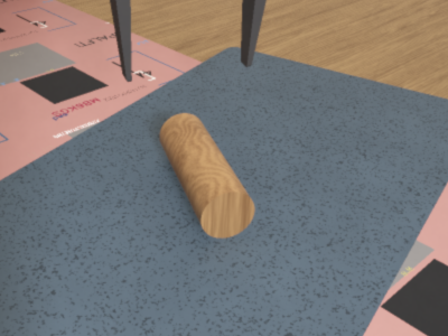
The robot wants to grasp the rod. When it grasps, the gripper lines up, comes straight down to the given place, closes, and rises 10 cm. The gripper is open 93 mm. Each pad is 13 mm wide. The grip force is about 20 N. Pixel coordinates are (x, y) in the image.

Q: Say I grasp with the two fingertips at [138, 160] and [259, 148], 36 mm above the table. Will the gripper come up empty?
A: Yes.
